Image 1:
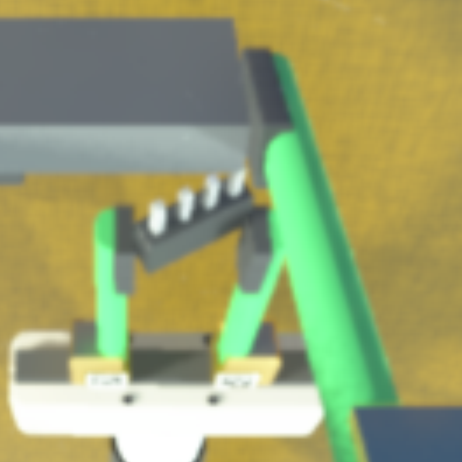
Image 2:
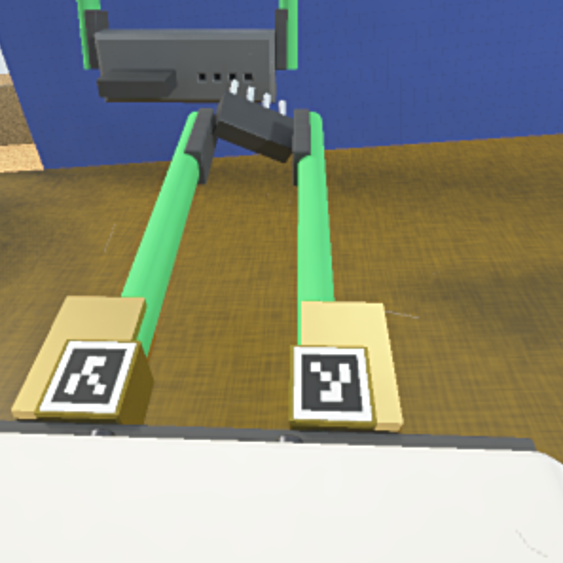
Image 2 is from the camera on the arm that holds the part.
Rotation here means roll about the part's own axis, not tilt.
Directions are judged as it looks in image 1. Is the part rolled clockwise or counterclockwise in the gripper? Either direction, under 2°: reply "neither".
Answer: Counterclockwise
